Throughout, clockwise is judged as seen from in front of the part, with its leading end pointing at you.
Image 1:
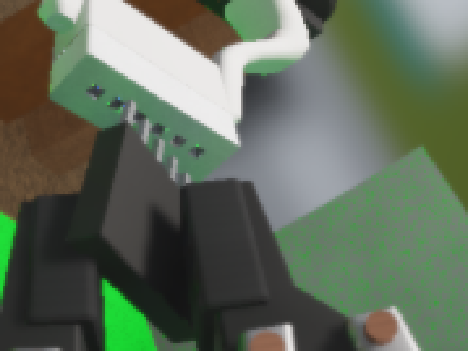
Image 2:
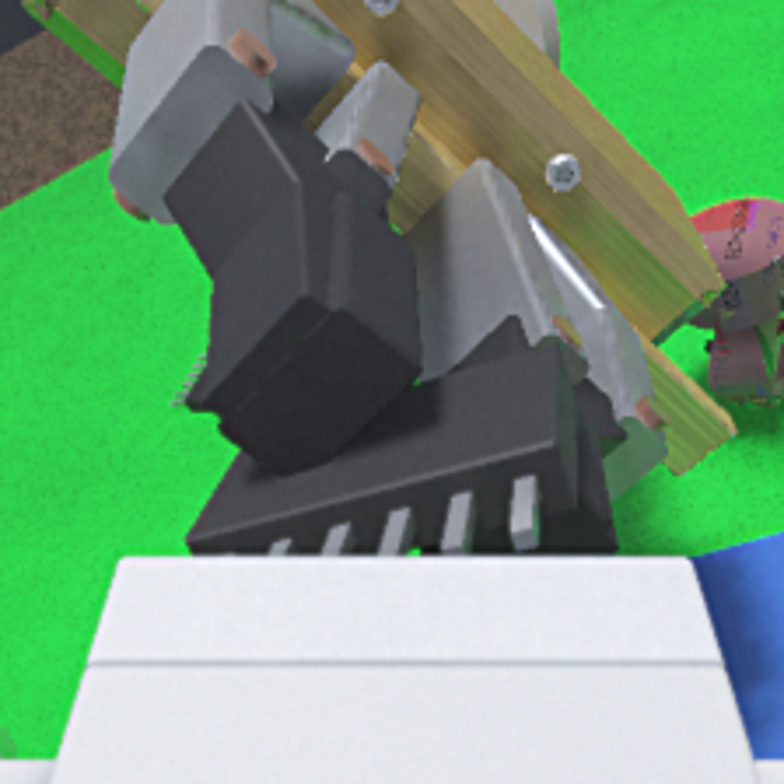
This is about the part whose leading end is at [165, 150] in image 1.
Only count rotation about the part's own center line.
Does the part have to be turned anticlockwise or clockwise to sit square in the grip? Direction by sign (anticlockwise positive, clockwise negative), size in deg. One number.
+28

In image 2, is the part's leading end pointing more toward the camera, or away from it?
Toward
